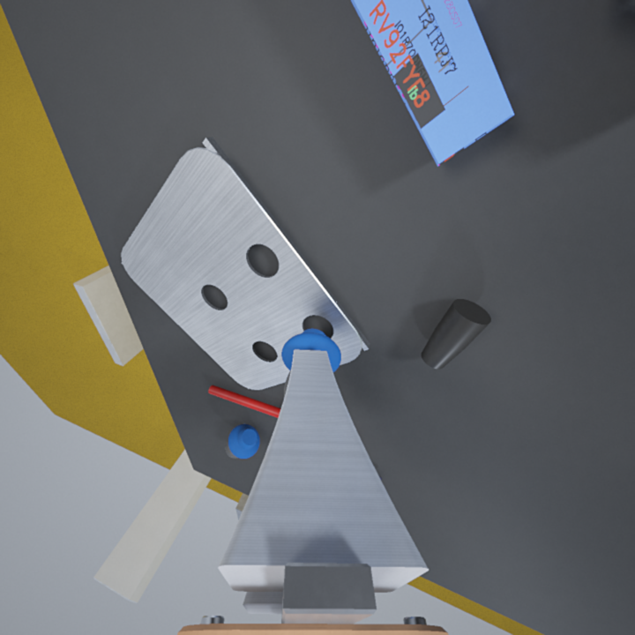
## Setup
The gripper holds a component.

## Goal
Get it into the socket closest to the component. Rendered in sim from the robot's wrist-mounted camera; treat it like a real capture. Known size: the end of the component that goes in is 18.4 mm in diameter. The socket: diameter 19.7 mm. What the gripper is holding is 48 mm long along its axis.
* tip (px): (313, 338)
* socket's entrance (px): (317, 328)
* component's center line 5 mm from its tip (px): (312, 344)
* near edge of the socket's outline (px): (323, 317)
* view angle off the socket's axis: 43°
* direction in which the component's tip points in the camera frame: [0.09, -0.63, 0.77]
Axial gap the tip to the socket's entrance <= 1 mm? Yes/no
no
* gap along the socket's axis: 8.8 mm
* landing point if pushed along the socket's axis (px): (318, 328)
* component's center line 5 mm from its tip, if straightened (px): (310, 344)
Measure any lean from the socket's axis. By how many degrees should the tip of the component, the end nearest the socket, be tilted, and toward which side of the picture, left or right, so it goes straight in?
14° to the right
